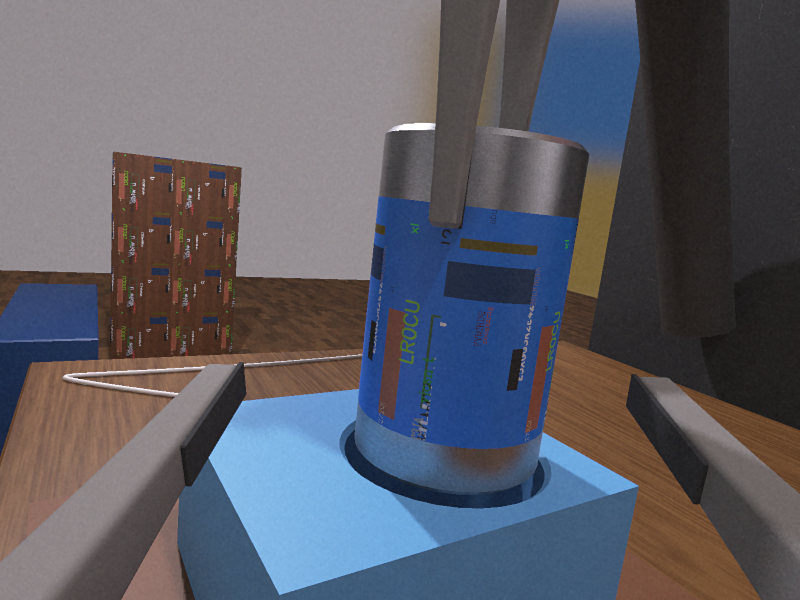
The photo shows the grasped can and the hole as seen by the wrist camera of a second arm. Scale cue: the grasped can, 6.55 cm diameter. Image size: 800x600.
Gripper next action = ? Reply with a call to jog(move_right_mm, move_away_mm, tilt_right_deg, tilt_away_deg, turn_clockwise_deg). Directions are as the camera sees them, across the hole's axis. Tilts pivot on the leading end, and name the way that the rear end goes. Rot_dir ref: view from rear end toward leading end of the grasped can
jog(0.0, 0.0, 0, 0, 0)
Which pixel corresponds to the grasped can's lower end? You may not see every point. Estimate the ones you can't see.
(444, 448)
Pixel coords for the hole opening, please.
(444, 449)
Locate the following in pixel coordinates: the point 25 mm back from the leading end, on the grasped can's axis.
(453, 383)
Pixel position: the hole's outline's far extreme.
(449, 412)
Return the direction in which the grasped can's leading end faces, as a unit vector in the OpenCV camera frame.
[-0.11, 0.98, 0.18]
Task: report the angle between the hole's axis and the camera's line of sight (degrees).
65
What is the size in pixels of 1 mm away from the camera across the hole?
1.2
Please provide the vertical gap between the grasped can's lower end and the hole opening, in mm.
0
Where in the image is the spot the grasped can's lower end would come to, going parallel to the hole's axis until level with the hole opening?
(444, 449)
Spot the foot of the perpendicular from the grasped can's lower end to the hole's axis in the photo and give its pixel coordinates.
(444, 448)
